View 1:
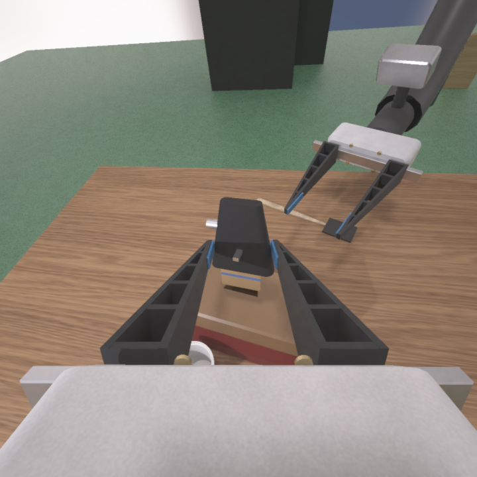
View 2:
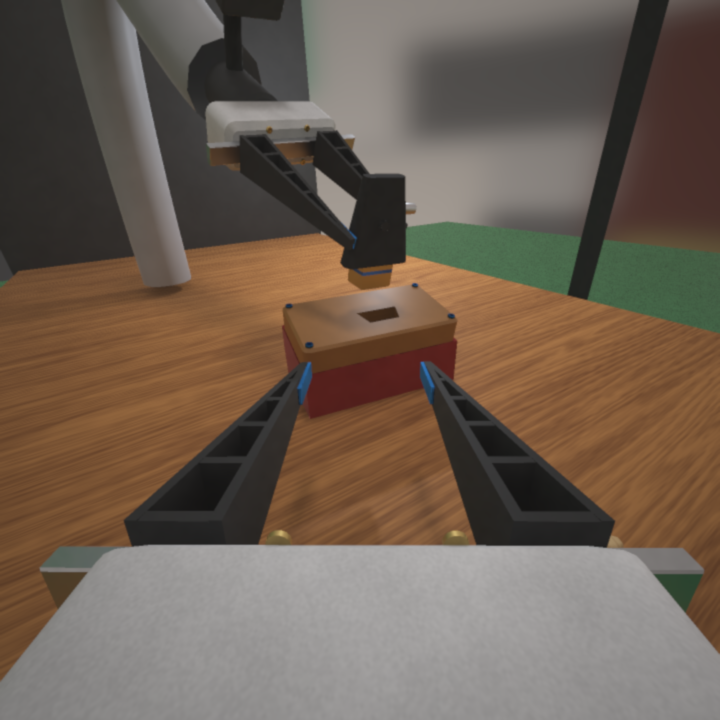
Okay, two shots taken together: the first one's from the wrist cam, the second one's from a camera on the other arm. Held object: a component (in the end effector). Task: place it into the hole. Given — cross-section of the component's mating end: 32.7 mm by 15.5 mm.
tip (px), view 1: [243, 281]
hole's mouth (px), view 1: [243, 285]
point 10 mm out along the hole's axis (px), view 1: [242, 278]
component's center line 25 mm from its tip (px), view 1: [242, 259]
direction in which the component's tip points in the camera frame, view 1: [0.03, 0.80, 0.59]
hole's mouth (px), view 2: [380, 314]
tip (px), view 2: [371, 283]
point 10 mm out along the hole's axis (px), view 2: [381, 303]
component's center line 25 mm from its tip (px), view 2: [374, 252]
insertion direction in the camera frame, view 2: [-0.03, 0.79, 0.61]
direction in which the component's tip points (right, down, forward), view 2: [-0.09, 0.76, 0.65]
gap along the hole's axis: 21.8 mm
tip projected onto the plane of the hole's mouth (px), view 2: [369, 308]
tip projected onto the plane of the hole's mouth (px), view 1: [243, 296]

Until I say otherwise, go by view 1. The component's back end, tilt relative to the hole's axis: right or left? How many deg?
1° left

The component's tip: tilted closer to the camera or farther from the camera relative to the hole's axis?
closer

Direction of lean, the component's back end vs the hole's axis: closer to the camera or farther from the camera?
farther

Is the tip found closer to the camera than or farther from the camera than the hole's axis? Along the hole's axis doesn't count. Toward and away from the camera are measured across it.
closer

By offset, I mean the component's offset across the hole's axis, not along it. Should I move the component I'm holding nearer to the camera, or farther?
I should move it farther.
